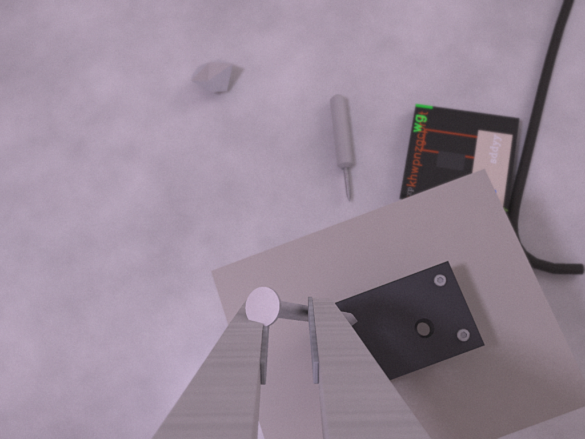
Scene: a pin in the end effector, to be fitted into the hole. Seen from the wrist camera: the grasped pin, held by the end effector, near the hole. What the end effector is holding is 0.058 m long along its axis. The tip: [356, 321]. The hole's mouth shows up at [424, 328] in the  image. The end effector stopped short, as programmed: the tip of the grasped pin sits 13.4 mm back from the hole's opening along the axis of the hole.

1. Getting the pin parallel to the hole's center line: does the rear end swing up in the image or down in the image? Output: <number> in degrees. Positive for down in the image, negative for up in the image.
-1
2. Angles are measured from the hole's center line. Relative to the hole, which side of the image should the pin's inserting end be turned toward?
Left
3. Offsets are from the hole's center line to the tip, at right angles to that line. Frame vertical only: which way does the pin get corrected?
Toward the bottom
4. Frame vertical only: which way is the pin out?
Toward the top
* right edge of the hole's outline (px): [431, 328]
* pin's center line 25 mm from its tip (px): [322, 315]
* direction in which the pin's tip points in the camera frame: [0.47, 0.20, 0.86]
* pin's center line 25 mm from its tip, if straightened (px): [355, 313]
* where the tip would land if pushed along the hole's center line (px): [357, 324]
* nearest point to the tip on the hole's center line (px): [428, 324]
